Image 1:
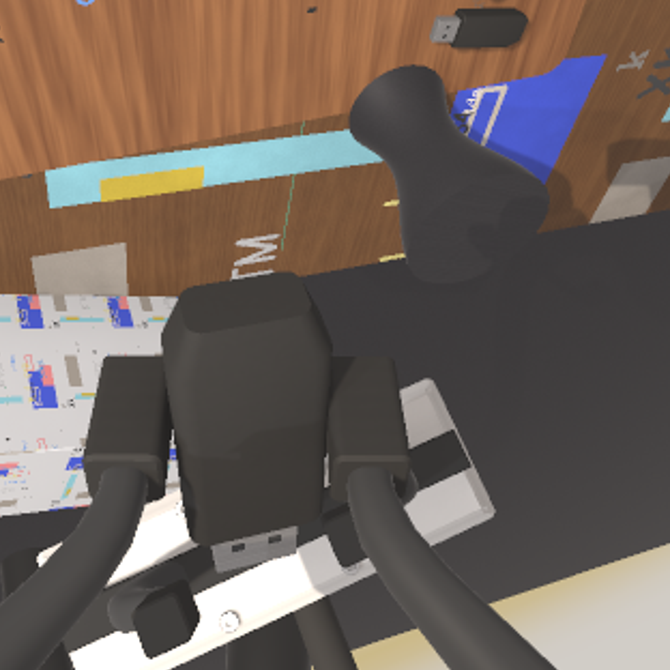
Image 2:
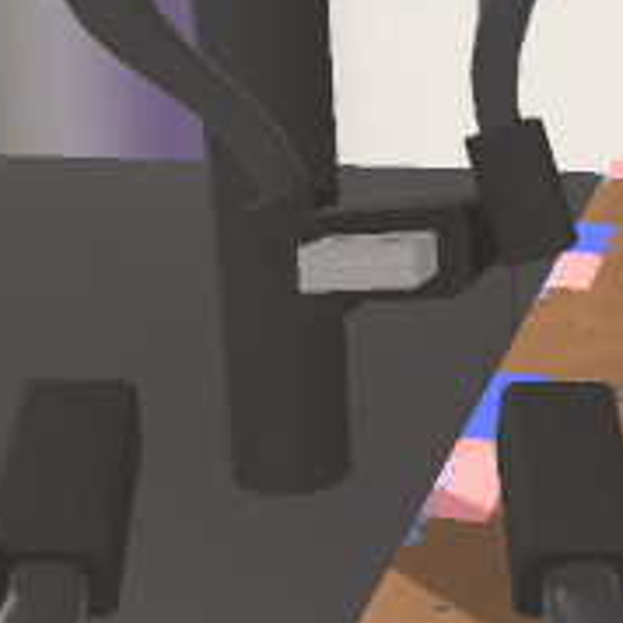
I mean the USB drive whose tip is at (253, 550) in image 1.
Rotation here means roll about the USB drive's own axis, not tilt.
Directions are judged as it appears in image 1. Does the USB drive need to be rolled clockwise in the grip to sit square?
yes
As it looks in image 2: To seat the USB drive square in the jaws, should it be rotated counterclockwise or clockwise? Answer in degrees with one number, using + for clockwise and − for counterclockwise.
-14
